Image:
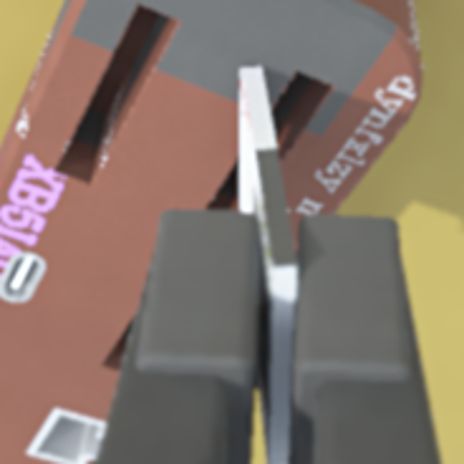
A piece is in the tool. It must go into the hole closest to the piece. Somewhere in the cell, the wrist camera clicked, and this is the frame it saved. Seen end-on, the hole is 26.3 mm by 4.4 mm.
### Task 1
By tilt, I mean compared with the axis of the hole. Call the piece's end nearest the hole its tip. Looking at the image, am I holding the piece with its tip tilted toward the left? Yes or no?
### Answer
Yes

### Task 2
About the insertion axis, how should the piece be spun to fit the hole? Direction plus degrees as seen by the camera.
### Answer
CW 25°

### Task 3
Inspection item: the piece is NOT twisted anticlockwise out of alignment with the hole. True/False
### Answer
False

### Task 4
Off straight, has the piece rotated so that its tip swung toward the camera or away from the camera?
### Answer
Away from the camera

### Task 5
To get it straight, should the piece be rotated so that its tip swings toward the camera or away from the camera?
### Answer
Toward the camera

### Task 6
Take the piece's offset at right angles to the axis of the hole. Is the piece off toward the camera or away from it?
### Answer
toward

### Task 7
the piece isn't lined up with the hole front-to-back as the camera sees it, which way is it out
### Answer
forward, toward the camera

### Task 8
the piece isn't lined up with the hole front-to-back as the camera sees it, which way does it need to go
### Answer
back, away from the camera

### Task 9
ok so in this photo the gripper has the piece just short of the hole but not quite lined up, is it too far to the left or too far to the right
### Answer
too far to the left

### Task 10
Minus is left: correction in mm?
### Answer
1.1 mm
